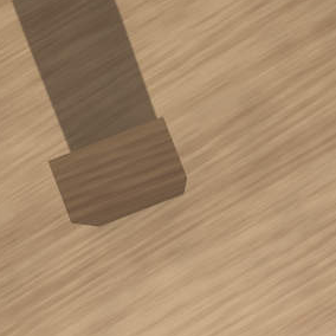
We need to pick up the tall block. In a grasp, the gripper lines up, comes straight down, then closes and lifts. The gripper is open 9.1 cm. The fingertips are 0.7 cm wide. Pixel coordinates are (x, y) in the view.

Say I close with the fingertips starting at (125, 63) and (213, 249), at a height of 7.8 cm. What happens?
It's held firmly, and lifts cleanly.
